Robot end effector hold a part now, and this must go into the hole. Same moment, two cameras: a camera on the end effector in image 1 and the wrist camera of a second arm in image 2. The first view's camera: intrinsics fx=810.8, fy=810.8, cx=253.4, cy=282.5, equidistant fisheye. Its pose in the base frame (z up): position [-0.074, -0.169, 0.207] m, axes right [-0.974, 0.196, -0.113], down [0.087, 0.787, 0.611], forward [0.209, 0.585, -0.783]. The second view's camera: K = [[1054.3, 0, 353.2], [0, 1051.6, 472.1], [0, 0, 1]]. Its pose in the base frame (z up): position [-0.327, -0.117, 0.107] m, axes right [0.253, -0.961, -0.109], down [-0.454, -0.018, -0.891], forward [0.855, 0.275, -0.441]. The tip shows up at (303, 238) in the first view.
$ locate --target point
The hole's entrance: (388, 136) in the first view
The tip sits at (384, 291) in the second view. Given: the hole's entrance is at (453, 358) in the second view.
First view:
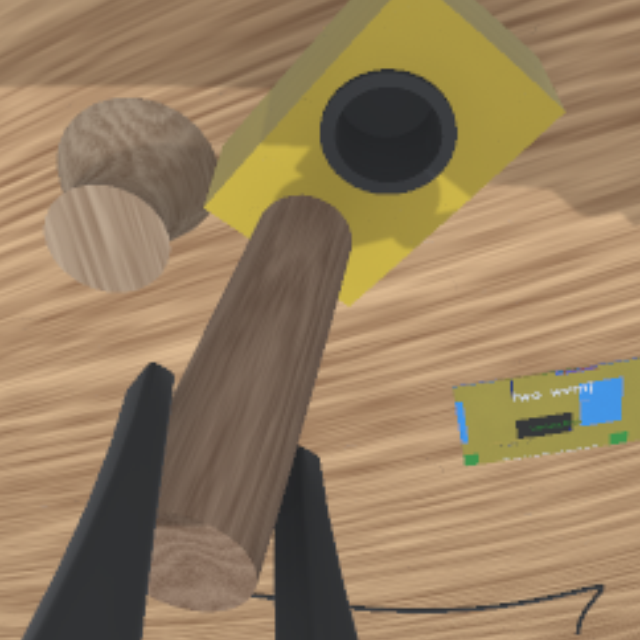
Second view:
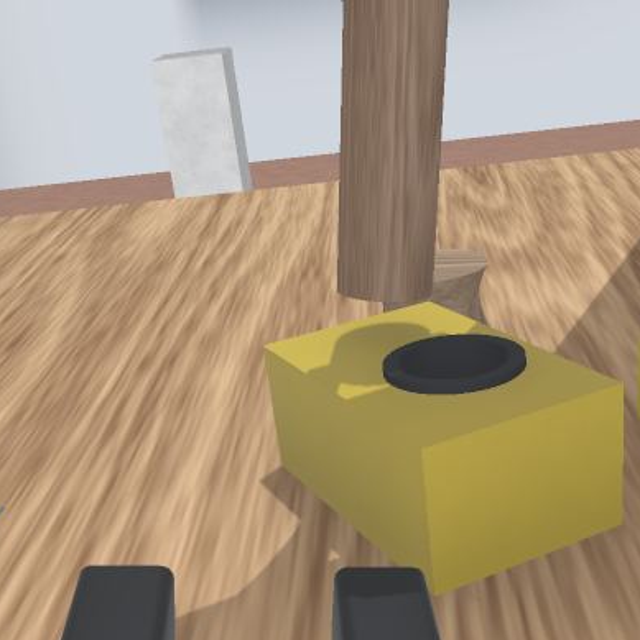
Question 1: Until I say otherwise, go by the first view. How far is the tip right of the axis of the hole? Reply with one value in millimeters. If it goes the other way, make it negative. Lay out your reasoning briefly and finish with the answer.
Tip at (303, 238), hole at (388, 136)
Gap along the axis ≈ 10.6 mm
Pushed straight in, it lands at (306, 218)
Its miss has a component of 79.5 px left
Scale that way ≈ 3.53 px/mm
Offset = 79.5 / 3.53 = 22.5 mm
So: -22.5
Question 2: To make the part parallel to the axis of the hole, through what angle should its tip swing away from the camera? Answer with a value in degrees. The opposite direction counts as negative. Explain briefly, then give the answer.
Tip at (303, 238)
50 mm back along its center line: (264, 341)
If it were straight, that would be at (290, 360)
The difference has a component of 15.1 px closer to the camera
At about 3.15 px/mm, that's 15.1 / 3.15 = 4.8 mm
Its back end leans asin(4.8 / 50) = 6° that way, so its tip points farther from the camera
So: -6
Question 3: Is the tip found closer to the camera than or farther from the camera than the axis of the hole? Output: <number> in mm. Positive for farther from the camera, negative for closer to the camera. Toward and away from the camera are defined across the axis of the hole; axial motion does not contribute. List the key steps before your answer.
The first view: tip at (303, 238), hole at (388, 136)
The second view: tip at (384, 291), hole at (453, 358)
Let g be the gap along the axis, d the offset away from the first view's camera, and s the offset to the right in the first view
s ≈ -22.5 mm
In the first view it looks 27.5 mm out along the axis: 0.46 g + 0.88 d + 0.1 s = 27.5
In the second view it looks 20.8 mm out along the axis: 0.94 g + 0.13 d - 0.33 s = 20.8
Solving: g = 10.3 mm, d = 28.4 mm
So: 28.4
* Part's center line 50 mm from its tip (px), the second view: (391, 108)
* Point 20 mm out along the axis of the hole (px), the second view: (448, 285)
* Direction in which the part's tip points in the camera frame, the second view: [-0.03, 0.92, 0.38]
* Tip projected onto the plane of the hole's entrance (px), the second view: (388, 326)
